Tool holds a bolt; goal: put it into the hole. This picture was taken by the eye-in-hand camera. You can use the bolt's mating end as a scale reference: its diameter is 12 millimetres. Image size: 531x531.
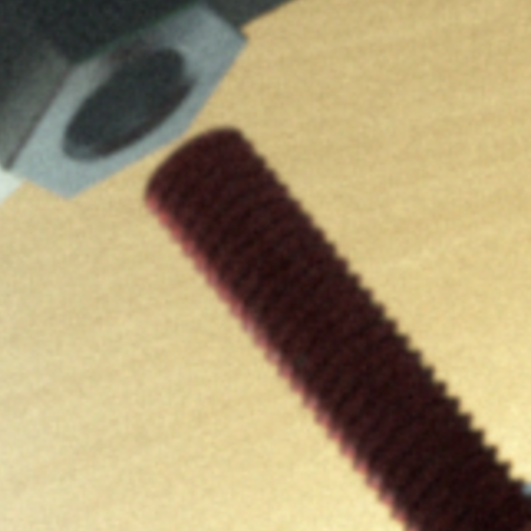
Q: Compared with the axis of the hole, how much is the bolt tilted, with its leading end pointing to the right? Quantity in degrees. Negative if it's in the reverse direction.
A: 1
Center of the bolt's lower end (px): (192, 165)
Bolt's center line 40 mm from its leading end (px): (446, 483)
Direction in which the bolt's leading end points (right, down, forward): [-0.63, -0.72, 0.28]
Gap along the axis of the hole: 6.5 mm
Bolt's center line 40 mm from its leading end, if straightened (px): (452, 482)
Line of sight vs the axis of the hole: 65°
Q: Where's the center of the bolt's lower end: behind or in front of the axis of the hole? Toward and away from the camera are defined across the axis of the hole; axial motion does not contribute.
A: Behind
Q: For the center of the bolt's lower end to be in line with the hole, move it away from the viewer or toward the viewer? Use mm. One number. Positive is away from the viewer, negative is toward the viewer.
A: -4.8
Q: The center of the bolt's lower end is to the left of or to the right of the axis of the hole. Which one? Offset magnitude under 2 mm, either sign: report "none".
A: none
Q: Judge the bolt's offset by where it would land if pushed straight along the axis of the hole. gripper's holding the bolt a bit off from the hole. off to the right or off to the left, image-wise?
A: to the right
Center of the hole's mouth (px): (132, 105)
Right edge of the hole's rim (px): (189, 61)
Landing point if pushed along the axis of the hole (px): (152, 116)
